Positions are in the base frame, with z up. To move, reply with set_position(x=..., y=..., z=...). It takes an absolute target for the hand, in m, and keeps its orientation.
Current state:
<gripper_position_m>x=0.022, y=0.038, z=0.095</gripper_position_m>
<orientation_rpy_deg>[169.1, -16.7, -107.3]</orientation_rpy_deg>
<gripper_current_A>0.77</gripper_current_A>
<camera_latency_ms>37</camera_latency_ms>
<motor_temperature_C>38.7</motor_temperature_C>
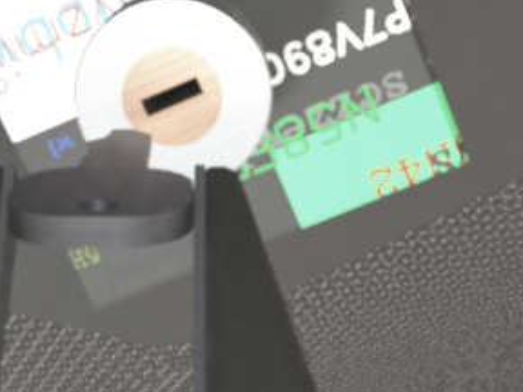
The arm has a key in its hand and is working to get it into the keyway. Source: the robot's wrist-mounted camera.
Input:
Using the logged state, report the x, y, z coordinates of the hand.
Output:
x=0.022, y=0.038, z=0.095
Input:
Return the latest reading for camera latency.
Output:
37 ms
